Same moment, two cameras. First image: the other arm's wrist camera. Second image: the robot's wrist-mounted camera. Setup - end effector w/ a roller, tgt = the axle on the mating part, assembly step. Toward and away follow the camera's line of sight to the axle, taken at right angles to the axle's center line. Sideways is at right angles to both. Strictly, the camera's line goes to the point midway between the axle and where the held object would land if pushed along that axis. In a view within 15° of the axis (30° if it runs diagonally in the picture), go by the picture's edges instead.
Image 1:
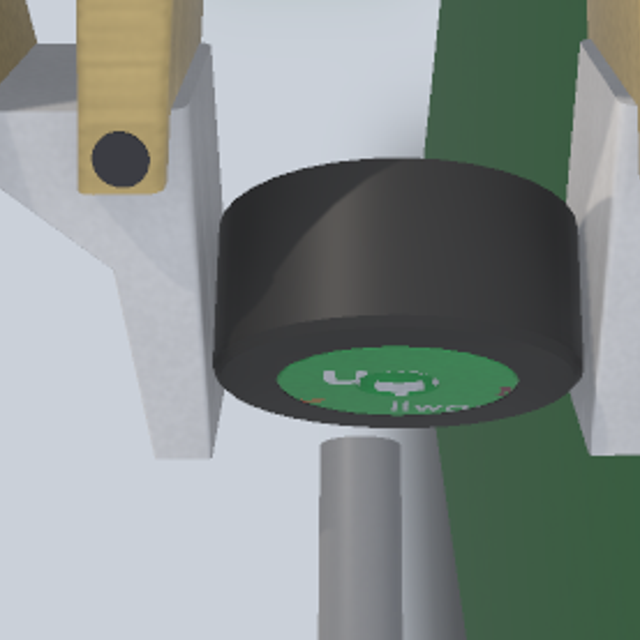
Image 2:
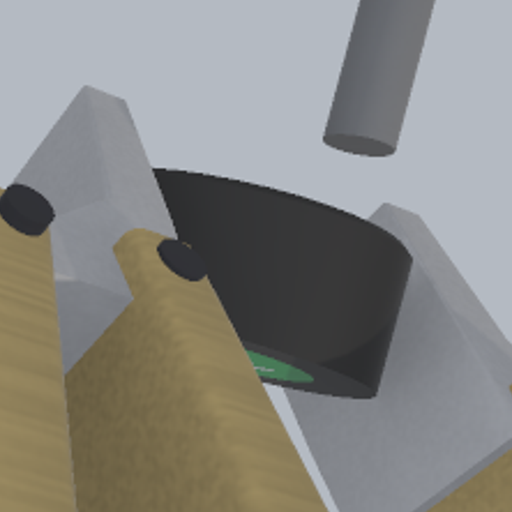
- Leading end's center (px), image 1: (397, 384)
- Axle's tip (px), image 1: (360, 445)
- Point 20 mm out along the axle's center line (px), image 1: (360, 228)
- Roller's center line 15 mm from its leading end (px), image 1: (397, 238)
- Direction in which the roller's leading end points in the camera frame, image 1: [-0.01, 0.95, -0.30]
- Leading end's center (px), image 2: (238, 218)
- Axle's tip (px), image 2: (358, 145)
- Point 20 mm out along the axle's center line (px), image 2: (308, 333)
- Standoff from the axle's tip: 8.7 mm
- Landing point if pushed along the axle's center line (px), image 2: (258, 143)
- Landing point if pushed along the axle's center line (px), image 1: (397, 473)
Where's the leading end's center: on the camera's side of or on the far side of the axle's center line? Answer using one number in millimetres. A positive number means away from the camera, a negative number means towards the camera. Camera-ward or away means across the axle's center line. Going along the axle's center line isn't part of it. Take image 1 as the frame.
+10.9
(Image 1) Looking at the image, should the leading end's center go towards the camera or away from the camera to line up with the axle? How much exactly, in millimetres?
Towards, 10.9 mm
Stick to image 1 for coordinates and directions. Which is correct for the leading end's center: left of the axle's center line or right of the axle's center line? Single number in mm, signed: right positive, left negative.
+3.3
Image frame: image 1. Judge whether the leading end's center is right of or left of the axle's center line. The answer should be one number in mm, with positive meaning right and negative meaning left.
+3.3
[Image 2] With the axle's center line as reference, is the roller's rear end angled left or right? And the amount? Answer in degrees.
Left, 0.5°
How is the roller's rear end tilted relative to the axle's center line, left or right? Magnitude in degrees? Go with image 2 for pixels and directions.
Left, 0.5°
